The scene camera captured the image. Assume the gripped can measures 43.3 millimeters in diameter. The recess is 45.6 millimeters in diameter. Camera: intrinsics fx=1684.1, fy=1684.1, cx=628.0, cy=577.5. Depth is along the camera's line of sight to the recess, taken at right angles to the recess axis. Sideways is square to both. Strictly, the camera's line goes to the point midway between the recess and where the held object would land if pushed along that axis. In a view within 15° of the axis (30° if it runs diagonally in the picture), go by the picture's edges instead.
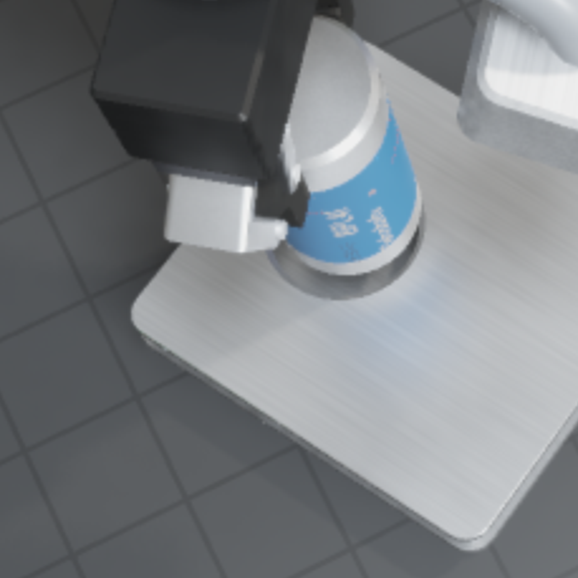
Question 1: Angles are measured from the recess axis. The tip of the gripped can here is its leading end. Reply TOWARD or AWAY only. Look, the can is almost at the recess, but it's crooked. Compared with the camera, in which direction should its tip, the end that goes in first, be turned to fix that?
TOWARD
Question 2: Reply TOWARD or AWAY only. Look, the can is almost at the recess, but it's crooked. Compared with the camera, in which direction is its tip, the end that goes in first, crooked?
AWAY
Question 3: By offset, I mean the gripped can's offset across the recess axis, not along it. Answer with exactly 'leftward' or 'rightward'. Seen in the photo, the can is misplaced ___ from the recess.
rightward
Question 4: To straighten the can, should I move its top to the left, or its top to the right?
Top to the right
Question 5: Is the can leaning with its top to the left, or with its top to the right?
Top to the left
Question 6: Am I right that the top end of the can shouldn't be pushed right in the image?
No
